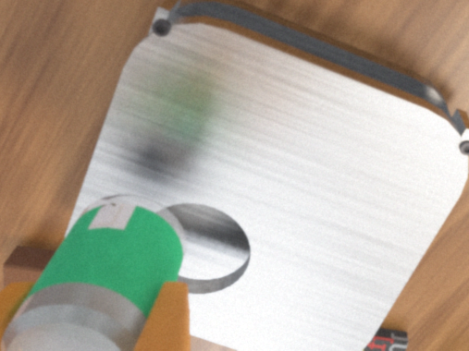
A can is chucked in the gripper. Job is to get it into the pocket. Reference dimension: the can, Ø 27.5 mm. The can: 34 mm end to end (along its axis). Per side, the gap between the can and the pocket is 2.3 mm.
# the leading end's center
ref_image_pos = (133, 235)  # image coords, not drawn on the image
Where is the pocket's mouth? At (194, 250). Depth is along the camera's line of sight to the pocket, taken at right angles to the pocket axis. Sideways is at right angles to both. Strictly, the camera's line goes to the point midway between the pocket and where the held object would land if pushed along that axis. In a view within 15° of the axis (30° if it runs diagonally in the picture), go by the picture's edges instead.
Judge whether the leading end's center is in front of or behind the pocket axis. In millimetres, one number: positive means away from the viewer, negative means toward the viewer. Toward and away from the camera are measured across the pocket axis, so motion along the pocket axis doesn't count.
-11.2
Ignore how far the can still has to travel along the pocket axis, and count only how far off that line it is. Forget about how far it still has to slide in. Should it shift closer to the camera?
No
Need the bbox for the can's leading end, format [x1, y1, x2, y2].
[86, 195, 180, 272]
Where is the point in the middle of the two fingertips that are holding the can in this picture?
(102, 293)
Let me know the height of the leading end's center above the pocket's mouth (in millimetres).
12.6 mm
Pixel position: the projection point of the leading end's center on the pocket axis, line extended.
(182, 287)
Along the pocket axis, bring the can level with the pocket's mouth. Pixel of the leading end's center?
(149, 201)
